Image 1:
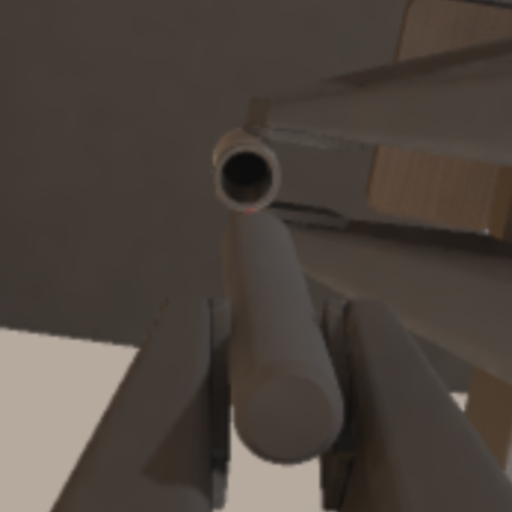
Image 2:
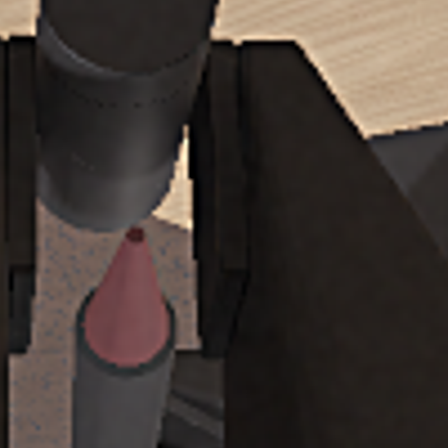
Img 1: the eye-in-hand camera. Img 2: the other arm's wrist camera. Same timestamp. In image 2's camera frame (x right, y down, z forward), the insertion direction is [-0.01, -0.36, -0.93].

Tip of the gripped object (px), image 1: (249, 213)
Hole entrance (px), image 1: (246, 177)
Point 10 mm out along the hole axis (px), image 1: (247, 185)
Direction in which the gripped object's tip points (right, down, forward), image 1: [0.04, -0.31, 0.95]
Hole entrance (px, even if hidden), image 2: (100, 164)
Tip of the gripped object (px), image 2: (135, 235)
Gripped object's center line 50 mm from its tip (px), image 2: (117, 408)
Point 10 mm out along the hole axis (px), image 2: (92, 211)
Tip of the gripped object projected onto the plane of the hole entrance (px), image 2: (149, 177)
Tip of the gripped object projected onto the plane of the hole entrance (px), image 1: (248, 201)

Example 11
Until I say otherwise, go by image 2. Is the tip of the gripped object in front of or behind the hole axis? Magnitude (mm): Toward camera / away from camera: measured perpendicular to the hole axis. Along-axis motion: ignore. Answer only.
In front, 0.2 mm

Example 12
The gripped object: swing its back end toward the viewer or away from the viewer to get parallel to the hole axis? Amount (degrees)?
Away, 1 degree
